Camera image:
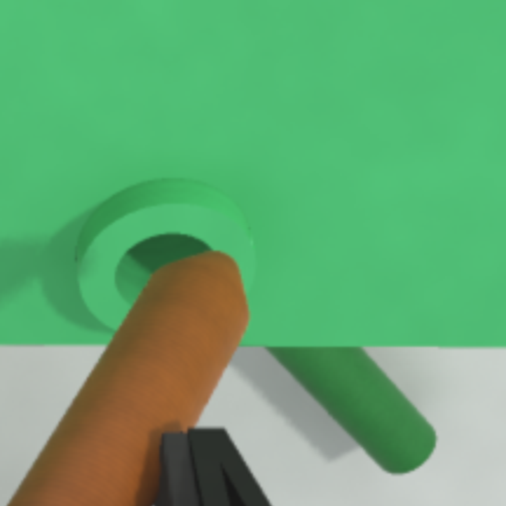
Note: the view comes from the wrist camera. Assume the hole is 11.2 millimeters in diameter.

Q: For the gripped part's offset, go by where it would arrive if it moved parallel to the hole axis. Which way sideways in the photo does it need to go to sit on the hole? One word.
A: left
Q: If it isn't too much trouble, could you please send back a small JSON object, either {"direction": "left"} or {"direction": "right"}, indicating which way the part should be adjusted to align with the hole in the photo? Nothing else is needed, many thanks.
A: {"direction": "left"}
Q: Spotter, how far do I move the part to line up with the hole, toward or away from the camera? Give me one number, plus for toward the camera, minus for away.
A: -10 mm
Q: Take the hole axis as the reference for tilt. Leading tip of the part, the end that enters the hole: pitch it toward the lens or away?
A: Toward the lens
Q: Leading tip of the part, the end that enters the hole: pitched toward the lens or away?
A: Away
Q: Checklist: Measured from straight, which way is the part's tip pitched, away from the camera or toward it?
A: The tip is pitched 9° away from the camera.
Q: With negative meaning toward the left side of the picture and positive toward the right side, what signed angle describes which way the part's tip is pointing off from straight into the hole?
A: +25°
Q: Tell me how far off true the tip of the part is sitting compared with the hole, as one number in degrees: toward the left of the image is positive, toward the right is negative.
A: -25°
